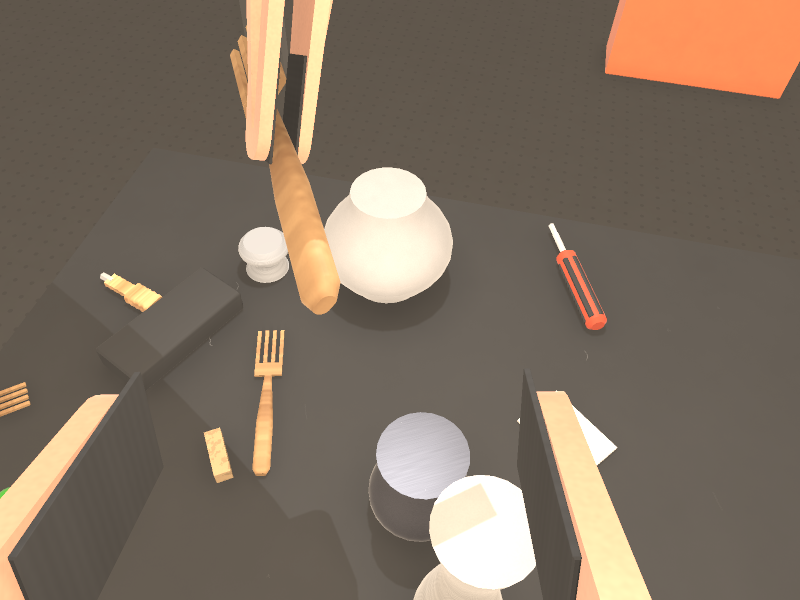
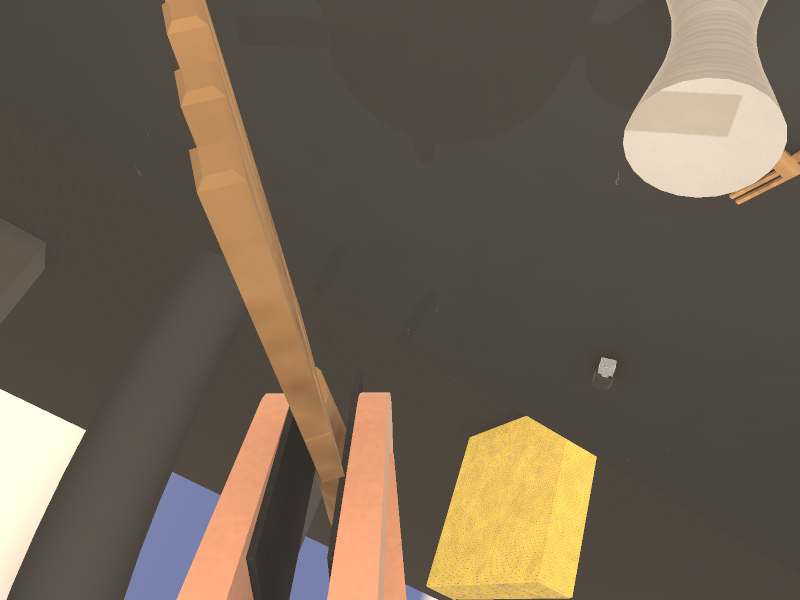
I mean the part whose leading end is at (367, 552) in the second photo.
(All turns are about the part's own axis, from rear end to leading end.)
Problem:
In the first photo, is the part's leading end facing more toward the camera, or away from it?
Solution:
Toward

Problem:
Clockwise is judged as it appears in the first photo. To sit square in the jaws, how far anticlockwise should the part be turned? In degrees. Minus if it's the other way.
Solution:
18

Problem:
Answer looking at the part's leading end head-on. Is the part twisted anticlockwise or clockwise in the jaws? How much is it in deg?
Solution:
18° clockwise
